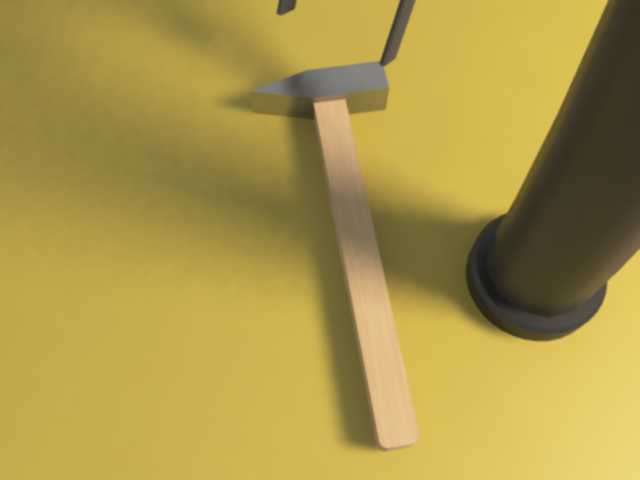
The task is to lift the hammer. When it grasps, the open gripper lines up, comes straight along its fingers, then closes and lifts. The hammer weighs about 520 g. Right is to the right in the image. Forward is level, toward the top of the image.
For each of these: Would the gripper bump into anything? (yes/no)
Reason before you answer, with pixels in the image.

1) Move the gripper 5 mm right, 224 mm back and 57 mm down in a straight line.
Path of the gripper's tip: (335, 35) to (345, 369)
Height above the table: 64 mm to 6 mm
After 182 mm, a finger hits the hammer at (395, 327).
Answer: yes
